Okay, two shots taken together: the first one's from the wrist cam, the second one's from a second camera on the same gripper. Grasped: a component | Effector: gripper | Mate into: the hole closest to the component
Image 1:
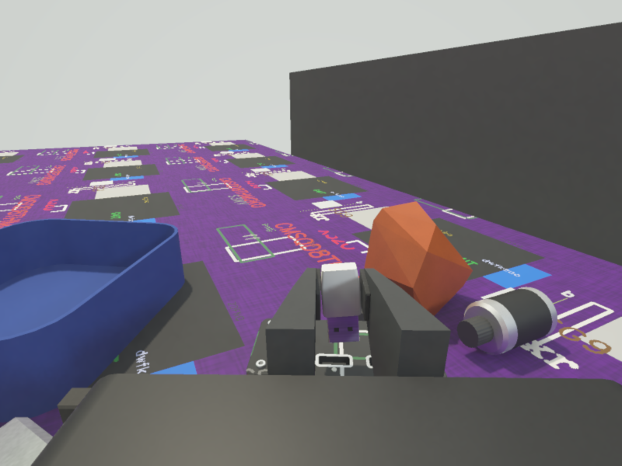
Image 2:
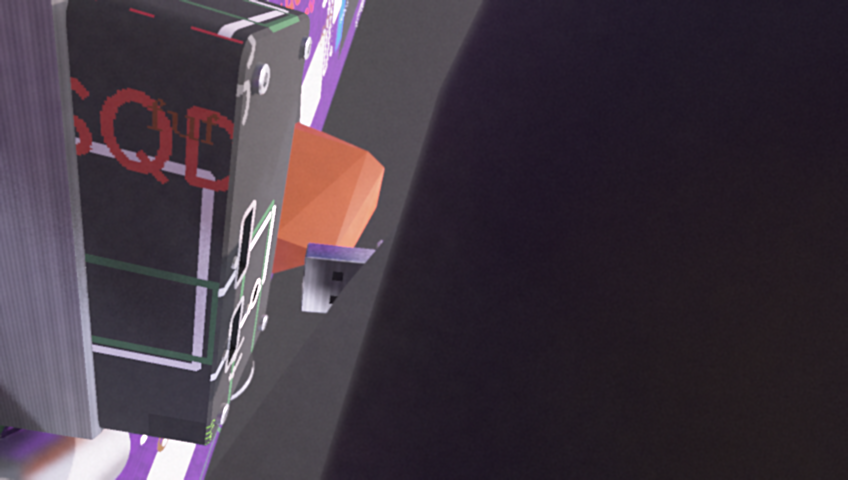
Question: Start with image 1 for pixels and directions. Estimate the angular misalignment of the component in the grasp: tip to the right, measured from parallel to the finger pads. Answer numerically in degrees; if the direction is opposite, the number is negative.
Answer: 5

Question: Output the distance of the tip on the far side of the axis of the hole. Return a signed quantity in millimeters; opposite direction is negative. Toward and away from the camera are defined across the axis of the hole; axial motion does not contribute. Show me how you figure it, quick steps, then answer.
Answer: Image 1: tip at (343, 339), hole at (334, 360)
Image 2: tip at (303, 277), hole at (244, 244)
Let g be the gap along the axis, d the offset away from image 1's camera, and s the offset to the right in image 1
s ≈ 3.6 mm
In image 1 it looks 8.0 mm out along the axis: 0.77 g + 0.64 d - 0.01 s = 8.0
In image 2 it looks 10.7 mm out along the axis: 0.98 g + 0.17 d + 0.11 s = 10.7
Solving: g = 10.5 mm, d = -0.1 mm
So: -0.1

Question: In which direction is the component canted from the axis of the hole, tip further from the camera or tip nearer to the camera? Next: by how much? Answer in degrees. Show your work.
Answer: Tip at (343, 339)
30 mm back along its center line: (338, 267)
If it were straight, that would be at (346, 270)
The difference has a component of 3.4 px further from the camera
At about 1.2 px/mm, that's 3.4 / 1.2 = 2.8 mm
Its back end leans asin(2.8 / 30) = 5° that way, so its tip points nearer to the camera
So: Nearer, 5°

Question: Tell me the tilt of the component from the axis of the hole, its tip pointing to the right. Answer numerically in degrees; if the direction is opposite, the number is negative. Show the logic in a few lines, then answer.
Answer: Tip at (343, 339)
30 mm back along its center line: (338, 267)
If it were straight, that would be at (346, 270)
The difference has a component of 7.6 px to the left
At about 2.72 px/mm, that's 7.6 / 2.72 = 2.8 mm
Its back end leans asin(2.8 / 30) = 5° that way, so its tip points to the right
So: 5
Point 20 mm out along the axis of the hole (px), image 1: (335, 318)
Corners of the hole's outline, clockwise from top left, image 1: (318, 355), (349, 356), (350, 365), (318, 364)
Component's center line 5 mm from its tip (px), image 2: (332, 279)
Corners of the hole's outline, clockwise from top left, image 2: (253, 205), (246, 266), (236, 283), (243, 219)
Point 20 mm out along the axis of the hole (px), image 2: (361, 272)
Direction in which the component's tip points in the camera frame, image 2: [-0.98, -0.11, -0.19]
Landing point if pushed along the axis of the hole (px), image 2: (242, 263)
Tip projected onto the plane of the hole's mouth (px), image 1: (343, 361)
